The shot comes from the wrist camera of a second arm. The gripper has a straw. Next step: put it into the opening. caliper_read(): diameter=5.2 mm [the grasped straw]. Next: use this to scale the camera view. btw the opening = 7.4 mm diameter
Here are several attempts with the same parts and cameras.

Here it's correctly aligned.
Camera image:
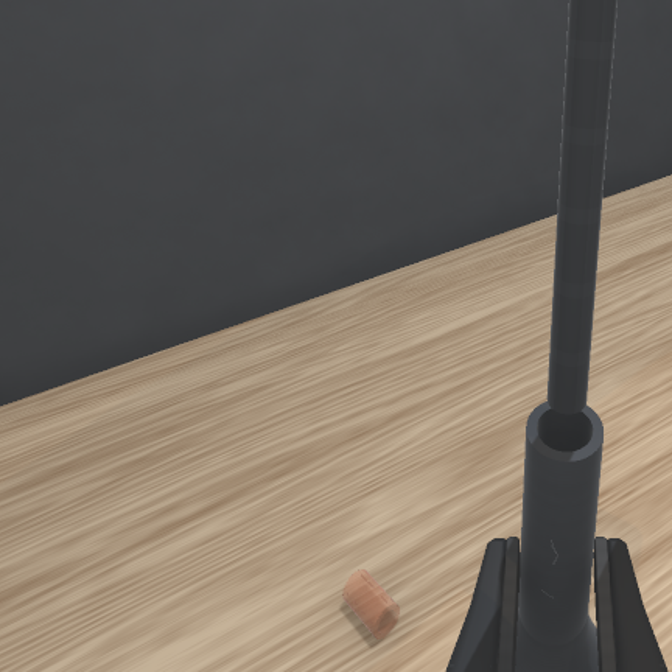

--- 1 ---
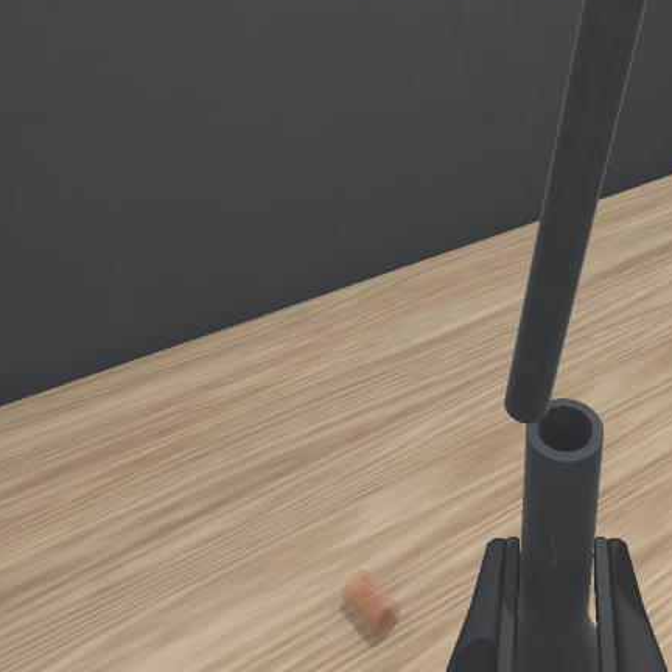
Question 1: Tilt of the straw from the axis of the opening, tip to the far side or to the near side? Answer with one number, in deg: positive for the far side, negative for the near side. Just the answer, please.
7

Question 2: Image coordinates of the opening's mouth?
[565, 427]
